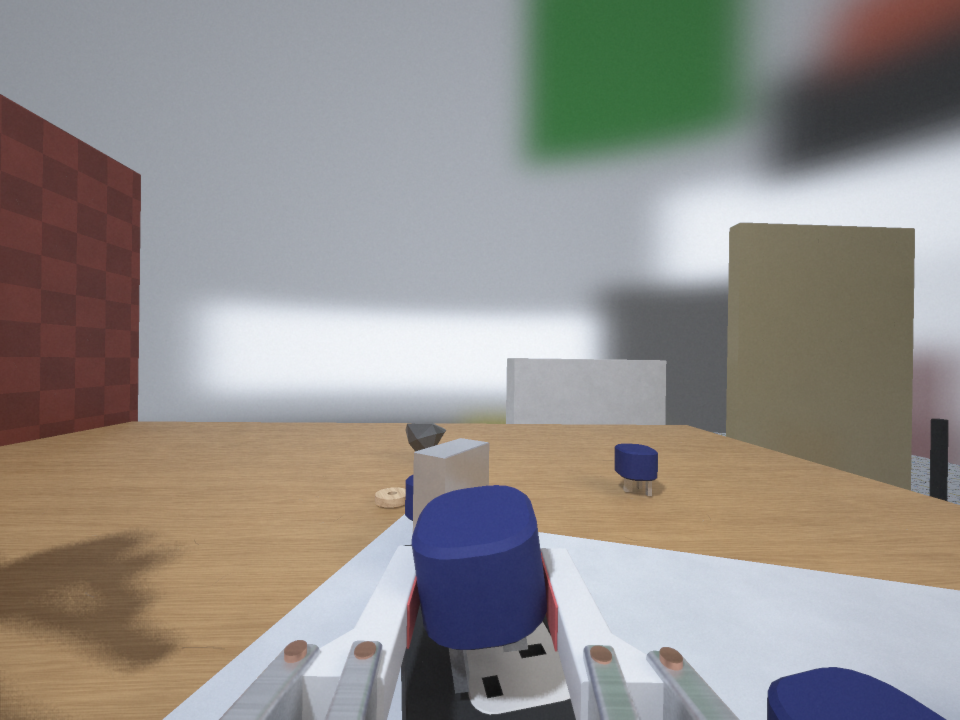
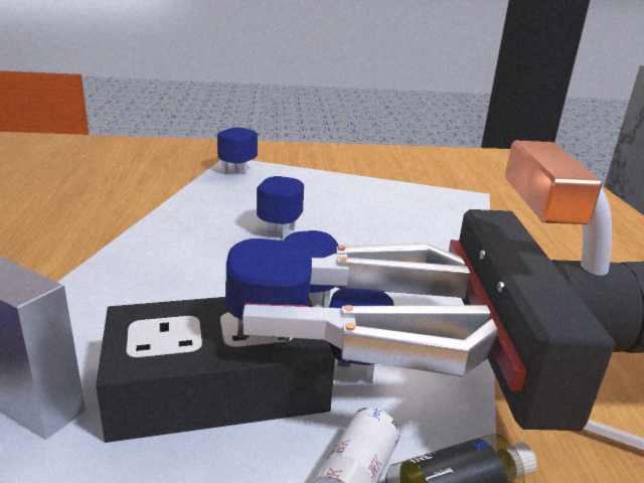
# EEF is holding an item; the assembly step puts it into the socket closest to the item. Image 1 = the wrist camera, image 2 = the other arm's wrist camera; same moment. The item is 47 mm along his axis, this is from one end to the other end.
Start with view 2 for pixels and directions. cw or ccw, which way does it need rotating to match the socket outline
ccw
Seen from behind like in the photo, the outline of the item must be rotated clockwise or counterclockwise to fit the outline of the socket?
counterclockwise
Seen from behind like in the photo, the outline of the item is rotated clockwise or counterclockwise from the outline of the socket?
clockwise
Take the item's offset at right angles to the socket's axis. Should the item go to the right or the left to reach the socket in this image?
The left
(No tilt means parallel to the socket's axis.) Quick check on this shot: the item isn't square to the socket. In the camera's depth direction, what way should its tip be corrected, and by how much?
Toward the camera, 9°
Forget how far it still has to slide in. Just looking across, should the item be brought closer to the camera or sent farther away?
farther away
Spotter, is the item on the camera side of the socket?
Yes
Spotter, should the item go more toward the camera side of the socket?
No
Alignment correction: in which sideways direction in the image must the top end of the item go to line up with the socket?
Left
